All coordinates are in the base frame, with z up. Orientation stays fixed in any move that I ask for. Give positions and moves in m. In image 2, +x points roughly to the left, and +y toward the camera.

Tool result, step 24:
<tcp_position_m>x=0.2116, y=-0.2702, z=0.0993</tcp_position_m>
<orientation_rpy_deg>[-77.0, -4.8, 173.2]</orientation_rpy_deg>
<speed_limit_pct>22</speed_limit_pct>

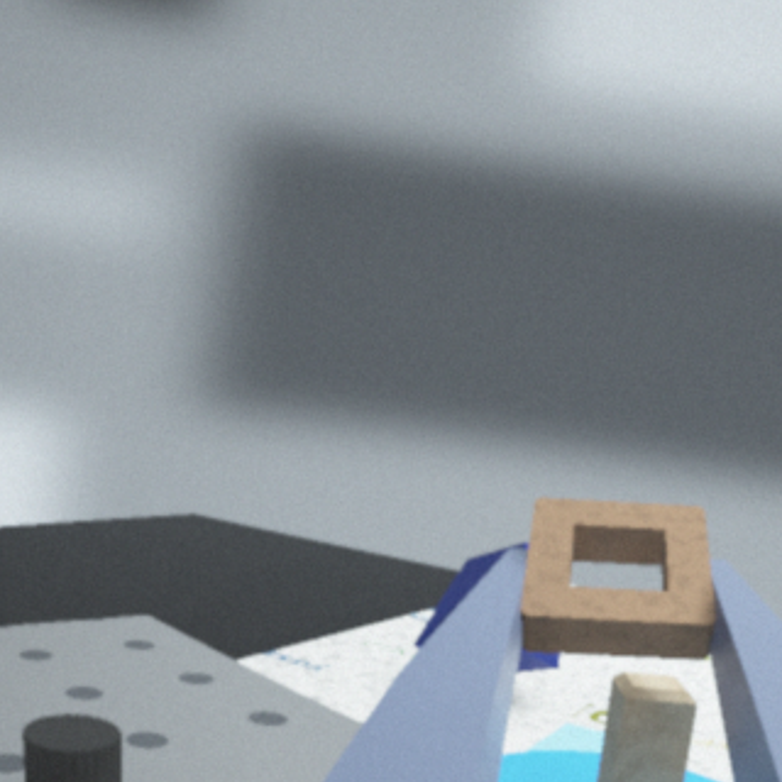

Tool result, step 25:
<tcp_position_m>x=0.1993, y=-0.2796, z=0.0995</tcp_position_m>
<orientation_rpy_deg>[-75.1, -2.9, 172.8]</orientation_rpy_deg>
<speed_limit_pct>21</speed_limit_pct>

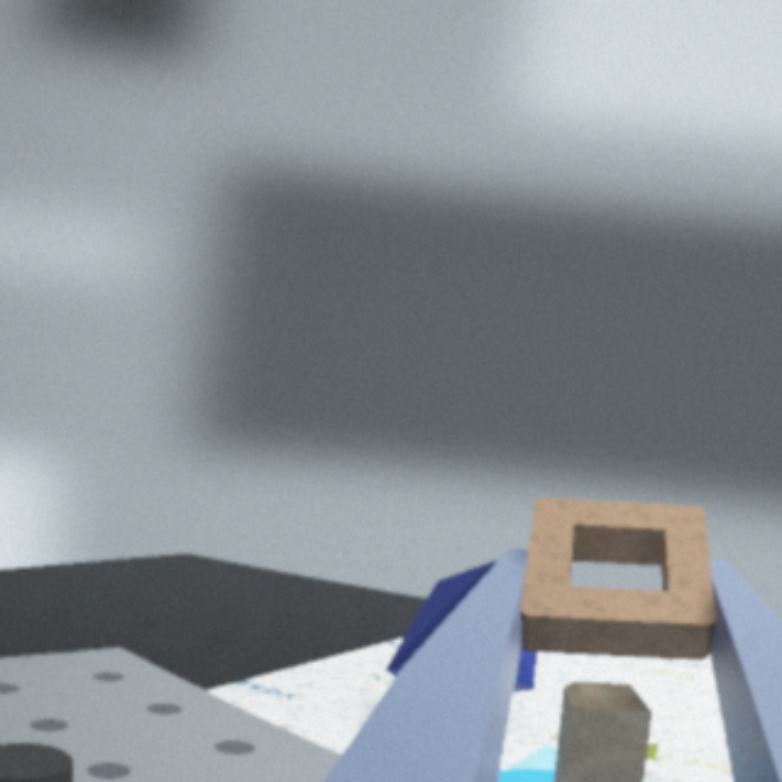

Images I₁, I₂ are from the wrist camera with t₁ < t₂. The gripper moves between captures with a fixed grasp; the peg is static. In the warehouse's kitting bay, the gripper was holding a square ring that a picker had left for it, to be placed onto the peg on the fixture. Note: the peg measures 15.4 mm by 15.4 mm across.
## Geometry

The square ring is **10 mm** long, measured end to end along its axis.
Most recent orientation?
[-75.1, -2.9, 172.8]
